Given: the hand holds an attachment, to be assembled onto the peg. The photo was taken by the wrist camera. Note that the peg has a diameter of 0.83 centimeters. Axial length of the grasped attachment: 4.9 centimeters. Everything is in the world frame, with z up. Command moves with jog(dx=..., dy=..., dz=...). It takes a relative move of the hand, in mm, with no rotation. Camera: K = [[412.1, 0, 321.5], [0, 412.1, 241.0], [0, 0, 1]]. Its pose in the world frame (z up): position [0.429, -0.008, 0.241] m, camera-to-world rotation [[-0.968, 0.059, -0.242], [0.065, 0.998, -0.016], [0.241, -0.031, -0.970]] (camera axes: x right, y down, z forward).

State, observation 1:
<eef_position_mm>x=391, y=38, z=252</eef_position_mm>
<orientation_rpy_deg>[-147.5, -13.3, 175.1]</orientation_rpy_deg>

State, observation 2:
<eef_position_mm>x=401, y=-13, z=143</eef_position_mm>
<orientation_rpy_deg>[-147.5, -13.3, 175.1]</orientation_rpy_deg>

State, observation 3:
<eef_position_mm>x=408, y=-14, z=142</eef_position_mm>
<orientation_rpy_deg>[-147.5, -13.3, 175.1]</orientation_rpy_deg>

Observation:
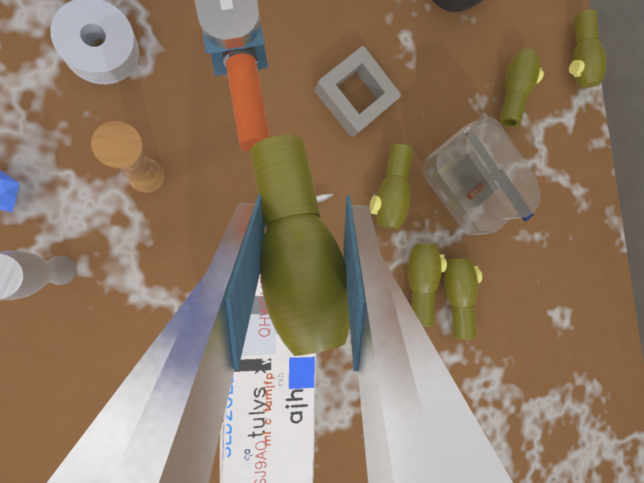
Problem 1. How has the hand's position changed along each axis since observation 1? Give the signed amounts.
x=17, y=-52, z=-110

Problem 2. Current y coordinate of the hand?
-14

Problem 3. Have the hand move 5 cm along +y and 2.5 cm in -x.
jog(dx=-25, dy=50, dz=0)
